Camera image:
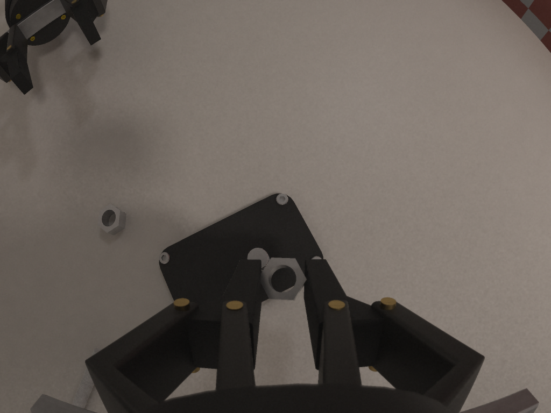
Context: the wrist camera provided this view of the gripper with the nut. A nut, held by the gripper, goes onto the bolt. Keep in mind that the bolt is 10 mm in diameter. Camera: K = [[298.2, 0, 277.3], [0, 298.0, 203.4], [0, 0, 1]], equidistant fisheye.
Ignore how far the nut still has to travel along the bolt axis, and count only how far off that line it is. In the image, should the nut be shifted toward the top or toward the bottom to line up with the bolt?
Toward the top

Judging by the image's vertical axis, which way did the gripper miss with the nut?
Down

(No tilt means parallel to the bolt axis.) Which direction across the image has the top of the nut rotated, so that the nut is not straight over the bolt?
Left

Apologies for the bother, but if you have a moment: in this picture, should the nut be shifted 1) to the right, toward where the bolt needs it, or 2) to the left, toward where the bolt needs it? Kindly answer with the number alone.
2
